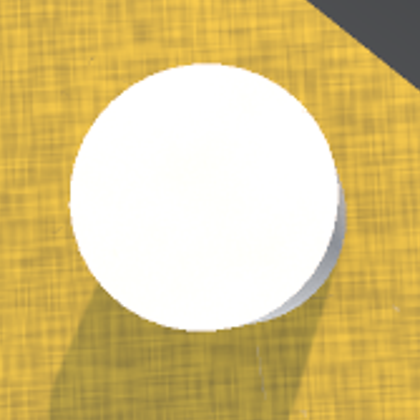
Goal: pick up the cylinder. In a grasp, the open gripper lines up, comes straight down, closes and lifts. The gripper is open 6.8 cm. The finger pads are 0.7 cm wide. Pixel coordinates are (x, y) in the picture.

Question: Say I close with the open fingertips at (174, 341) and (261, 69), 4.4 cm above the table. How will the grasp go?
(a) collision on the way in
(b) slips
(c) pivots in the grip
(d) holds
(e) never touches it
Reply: d
